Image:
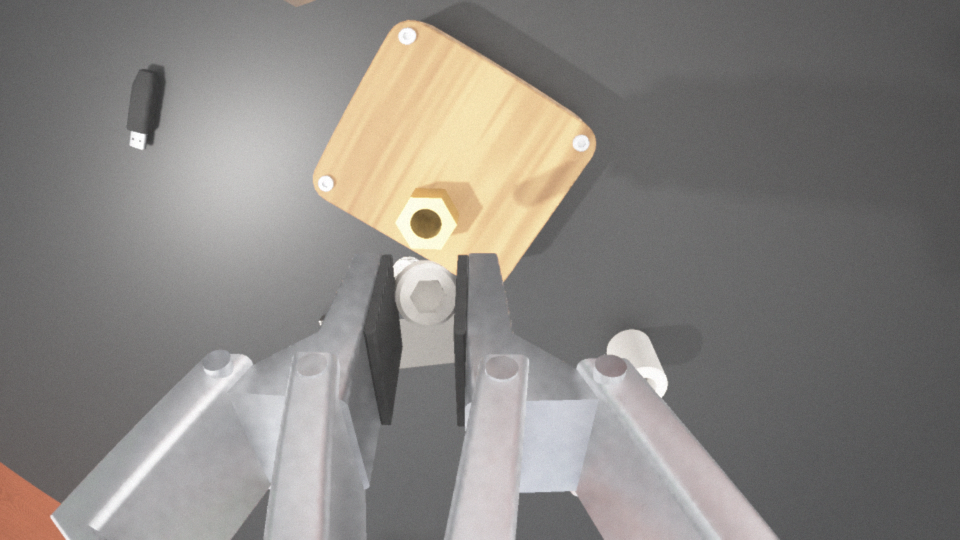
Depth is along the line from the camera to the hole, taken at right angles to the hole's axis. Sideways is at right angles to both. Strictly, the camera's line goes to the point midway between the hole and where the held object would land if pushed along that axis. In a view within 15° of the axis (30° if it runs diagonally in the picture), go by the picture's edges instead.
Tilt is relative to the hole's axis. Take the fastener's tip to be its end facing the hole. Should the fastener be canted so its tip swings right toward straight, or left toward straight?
Right
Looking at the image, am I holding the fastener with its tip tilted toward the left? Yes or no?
Yes
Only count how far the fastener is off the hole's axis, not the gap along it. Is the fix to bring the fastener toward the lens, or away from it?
Toward the lens, 2.5 mm.
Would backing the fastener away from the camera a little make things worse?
Yes
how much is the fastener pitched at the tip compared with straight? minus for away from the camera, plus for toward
-21°
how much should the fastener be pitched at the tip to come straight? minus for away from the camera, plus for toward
+21°
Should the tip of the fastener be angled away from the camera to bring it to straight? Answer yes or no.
no
